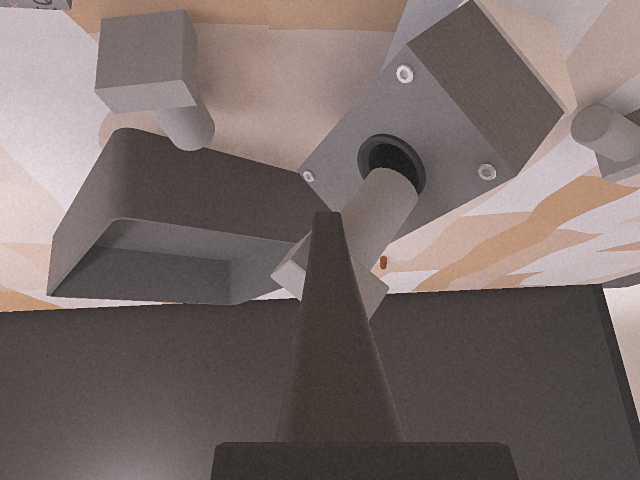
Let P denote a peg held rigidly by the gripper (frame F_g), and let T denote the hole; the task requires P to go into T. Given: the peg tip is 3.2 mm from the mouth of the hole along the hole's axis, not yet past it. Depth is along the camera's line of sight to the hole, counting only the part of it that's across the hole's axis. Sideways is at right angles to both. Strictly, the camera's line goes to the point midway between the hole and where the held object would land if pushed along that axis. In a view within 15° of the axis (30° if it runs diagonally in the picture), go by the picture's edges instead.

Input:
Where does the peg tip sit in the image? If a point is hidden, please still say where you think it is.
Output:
(394, 186)
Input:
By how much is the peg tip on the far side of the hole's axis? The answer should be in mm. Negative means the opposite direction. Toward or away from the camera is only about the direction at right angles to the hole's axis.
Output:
-0.4
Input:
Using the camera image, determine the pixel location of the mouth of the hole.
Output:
(388, 171)
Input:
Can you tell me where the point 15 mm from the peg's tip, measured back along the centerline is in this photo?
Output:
(370, 219)
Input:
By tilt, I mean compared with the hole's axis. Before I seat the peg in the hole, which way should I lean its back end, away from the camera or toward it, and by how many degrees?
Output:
Toward the camera, by 9 degrees.
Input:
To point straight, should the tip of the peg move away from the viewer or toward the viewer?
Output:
away
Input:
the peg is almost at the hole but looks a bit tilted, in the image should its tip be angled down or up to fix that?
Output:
its tip should be angled down.
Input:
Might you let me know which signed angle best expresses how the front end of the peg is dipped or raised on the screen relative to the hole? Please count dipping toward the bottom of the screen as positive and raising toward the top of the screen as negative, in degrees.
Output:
-8°
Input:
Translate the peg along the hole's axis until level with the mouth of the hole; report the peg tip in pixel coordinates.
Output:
(399, 181)
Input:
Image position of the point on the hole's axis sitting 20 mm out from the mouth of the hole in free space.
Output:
(354, 203)
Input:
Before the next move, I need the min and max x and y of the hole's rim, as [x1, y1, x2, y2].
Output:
[365, 146, 413, 195]
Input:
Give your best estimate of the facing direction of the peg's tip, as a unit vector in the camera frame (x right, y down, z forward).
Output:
[0.56, -0.74, 0.37]
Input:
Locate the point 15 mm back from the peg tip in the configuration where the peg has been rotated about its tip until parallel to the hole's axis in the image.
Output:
(368, 211)
